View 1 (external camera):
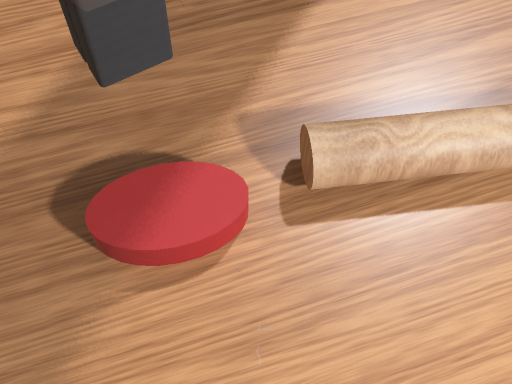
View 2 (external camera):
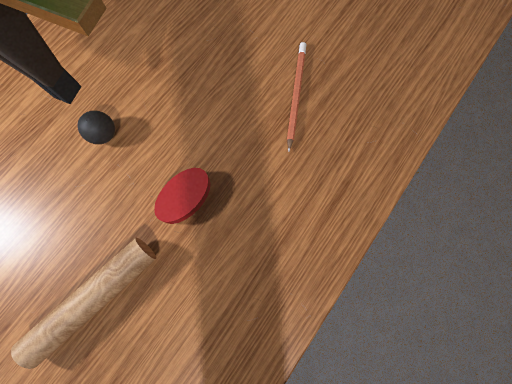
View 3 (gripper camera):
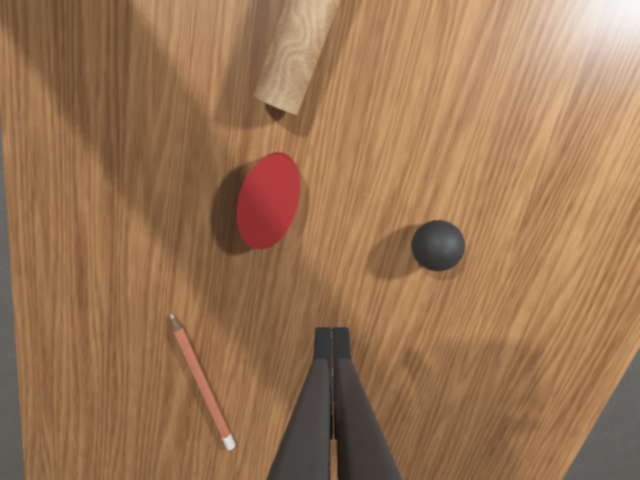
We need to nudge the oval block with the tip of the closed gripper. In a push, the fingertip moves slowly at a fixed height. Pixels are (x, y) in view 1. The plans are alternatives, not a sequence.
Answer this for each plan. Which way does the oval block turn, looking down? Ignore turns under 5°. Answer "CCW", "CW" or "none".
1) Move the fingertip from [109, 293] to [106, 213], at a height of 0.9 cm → CW
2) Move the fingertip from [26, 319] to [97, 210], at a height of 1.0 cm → CW
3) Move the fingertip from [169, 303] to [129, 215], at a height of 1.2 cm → CW
